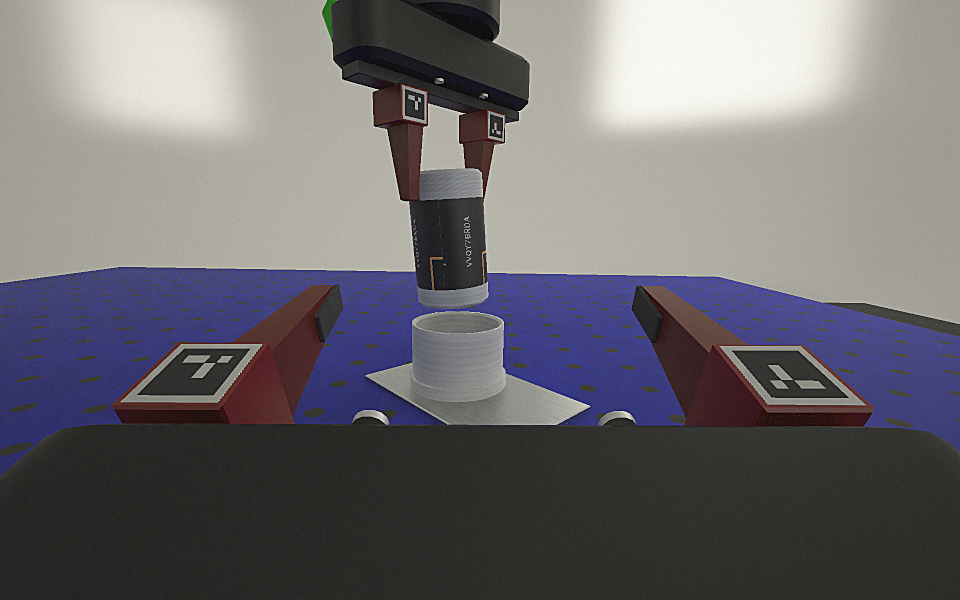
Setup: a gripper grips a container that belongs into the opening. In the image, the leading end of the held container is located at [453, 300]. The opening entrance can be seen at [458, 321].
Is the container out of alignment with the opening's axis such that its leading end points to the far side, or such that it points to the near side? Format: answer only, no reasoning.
far side

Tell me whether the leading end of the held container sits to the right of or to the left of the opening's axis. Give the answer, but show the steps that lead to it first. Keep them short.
Leading end at [453, 300], opening at [458, 321]
Gap along the axis ≈ 12.6 mm
Pushed straight in, it lands at [453, 320]
Its miss has a component of 4.4 px left
Scale that way ≈ 1.6 px/mm
Offset = 4.4 / 1.6 = 2.8 mm
Answer: left
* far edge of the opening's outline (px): [458, 312]
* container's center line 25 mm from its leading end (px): [450, 260]
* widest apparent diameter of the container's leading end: 63 px
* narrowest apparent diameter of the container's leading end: 15 px
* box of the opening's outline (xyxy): [416, 312, 499, 332]
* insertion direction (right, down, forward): [-0.02, 0.98, 0.19]
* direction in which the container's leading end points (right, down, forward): [0.06, 0.97, 0.24]
